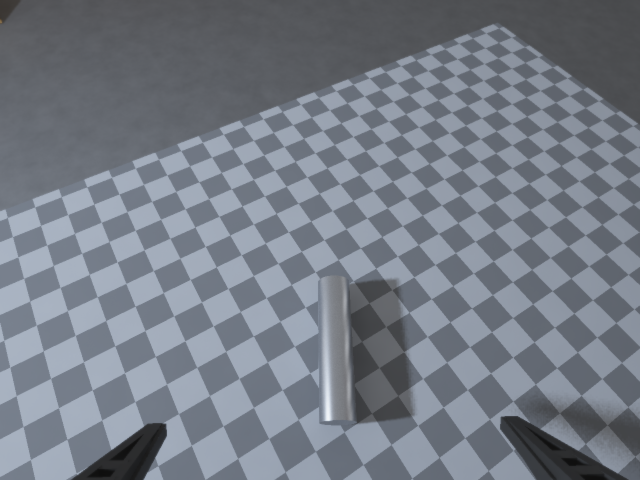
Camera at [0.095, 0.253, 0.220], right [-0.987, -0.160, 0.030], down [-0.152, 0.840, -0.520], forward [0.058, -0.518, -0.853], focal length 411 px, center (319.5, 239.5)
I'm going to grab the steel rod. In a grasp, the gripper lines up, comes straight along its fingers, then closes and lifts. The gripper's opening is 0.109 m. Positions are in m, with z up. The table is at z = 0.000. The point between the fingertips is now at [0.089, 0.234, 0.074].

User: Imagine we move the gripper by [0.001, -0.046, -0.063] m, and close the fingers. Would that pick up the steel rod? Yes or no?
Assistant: Yes

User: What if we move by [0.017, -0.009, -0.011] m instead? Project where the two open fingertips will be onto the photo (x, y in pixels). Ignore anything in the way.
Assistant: [138, 398] and [439, 393]

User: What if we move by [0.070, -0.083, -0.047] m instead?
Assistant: [120, 249] and [324, 248]
